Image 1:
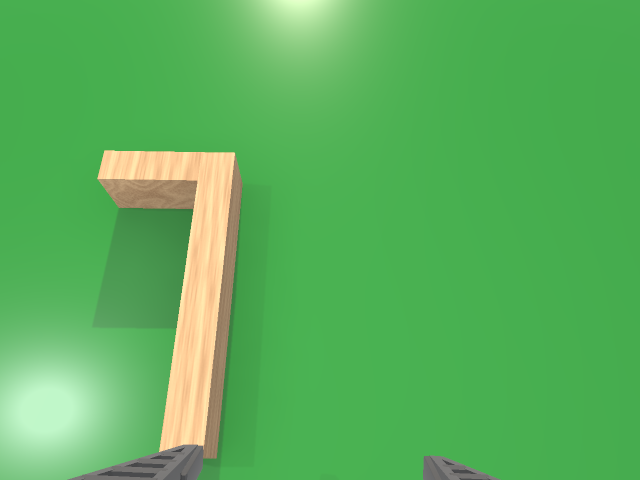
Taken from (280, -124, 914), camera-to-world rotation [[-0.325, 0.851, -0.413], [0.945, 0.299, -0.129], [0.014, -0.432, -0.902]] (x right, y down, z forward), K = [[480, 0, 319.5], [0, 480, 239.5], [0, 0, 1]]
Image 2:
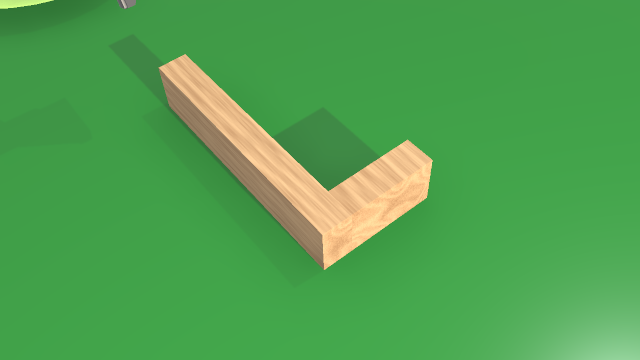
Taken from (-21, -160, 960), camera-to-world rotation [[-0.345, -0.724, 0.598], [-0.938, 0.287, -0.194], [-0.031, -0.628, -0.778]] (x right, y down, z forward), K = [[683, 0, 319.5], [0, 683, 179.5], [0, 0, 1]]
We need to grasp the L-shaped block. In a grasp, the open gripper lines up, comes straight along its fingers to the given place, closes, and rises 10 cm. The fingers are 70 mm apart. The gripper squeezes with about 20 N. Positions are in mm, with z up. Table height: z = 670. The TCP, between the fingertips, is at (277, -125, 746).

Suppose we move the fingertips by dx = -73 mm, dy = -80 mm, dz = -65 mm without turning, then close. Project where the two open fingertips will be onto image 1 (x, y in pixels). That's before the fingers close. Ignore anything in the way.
(149, 260) and (282, 266)

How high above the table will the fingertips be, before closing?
11 mm

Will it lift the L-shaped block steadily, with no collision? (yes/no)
yes
